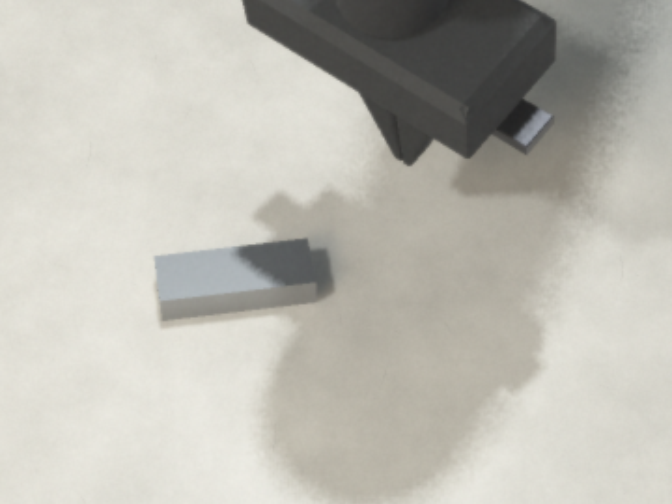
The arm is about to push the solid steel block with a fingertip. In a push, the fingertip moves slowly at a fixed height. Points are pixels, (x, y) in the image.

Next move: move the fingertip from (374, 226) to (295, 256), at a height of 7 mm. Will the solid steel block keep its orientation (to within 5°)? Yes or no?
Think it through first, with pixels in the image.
In the image, it goes mostly left.
The center of mass is at (235, 279).
The push's line passes through the center of mass.
Pushing left, through the center of mass, slides it with almost no turn.
Answer: Yes
